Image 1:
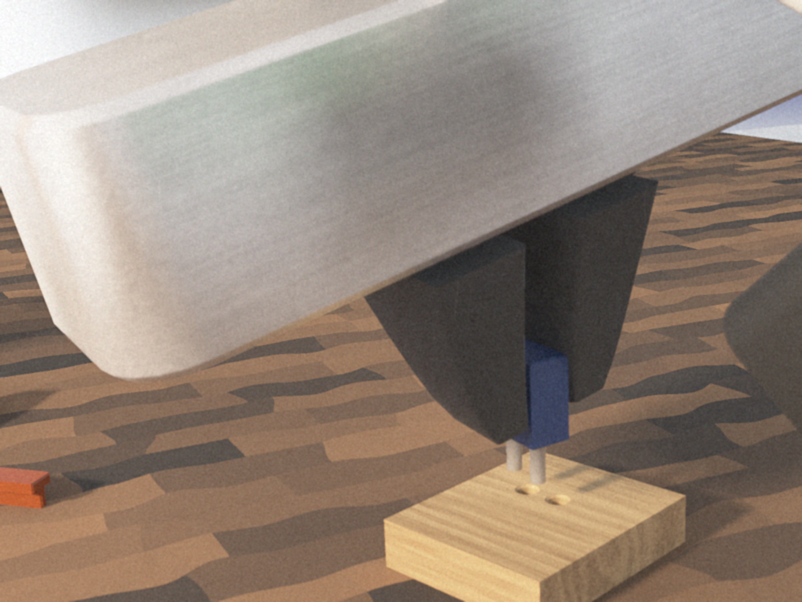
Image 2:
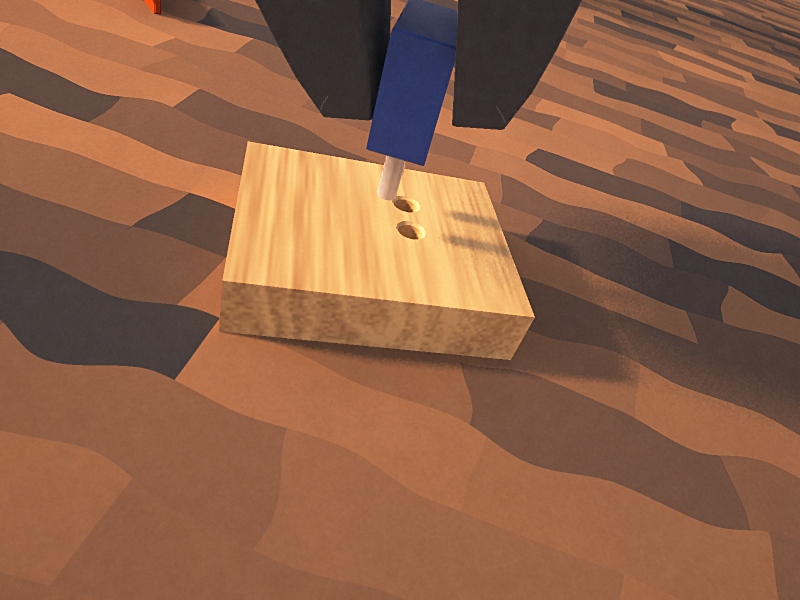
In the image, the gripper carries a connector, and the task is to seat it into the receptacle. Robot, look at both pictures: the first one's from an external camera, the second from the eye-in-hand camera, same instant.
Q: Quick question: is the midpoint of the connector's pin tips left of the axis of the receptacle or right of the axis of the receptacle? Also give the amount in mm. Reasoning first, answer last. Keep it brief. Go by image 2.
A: Leading end at [390, 183], receptacle at [408, 216]
Gap along the axis ≈ 6.0 mm
Pushed straight in, it lands at [382, 211]
Its miss has a component of 26.2 px left
Scale that way ≈ 5.63 px/mm
Offset = 26.2 / 5.63 = 4.7 mm
Answer: 4.7 mm left

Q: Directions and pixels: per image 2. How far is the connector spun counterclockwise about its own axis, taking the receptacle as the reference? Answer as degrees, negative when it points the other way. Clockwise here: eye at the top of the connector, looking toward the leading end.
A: -15

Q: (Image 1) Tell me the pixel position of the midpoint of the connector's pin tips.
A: [526, 474]

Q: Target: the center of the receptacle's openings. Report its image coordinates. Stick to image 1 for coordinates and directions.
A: [542, 494]

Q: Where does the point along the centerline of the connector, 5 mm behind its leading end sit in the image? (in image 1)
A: [525, 451]

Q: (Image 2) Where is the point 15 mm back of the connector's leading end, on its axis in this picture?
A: [412, 99]

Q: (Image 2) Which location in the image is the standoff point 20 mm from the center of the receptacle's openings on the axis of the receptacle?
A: [441, 112]

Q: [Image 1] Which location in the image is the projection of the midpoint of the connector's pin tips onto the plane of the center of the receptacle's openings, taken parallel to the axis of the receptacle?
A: [526, 501]
